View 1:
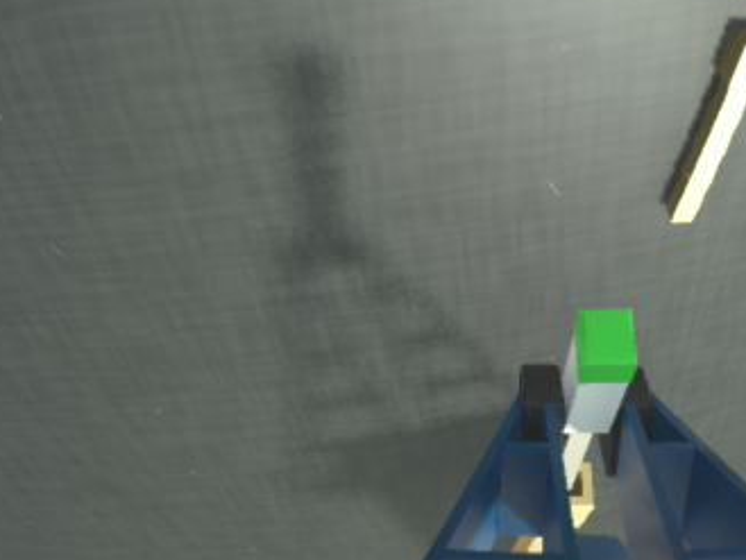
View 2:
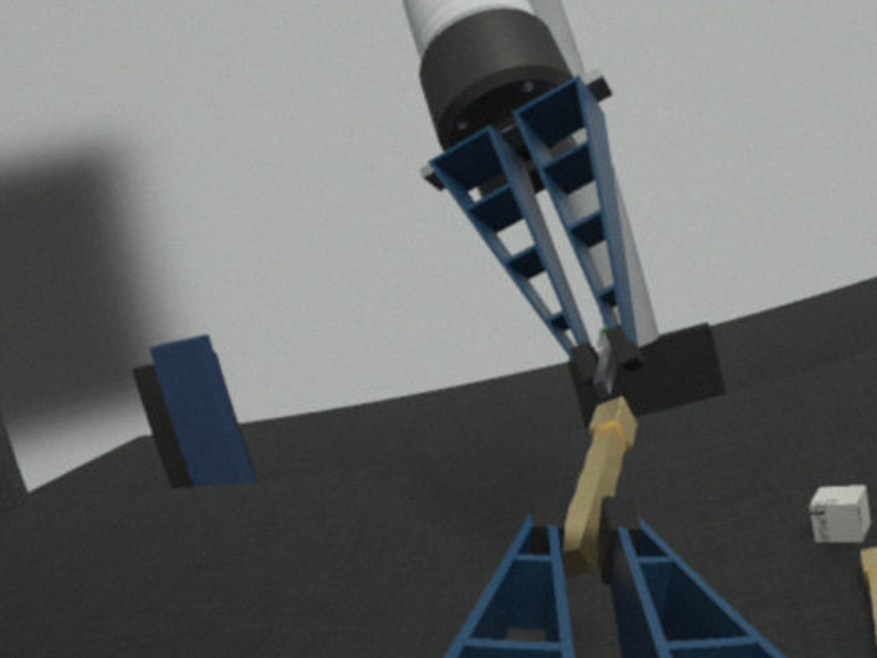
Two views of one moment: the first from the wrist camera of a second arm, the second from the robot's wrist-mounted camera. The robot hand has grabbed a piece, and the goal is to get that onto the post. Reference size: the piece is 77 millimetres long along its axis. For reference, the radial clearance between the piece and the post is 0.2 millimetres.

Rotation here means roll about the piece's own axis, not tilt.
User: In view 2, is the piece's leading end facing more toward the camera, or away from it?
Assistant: Away

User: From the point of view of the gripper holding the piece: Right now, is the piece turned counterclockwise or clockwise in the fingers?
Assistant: Counterclockwise

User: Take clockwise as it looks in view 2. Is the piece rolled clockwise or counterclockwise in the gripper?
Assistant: Counterclockwise
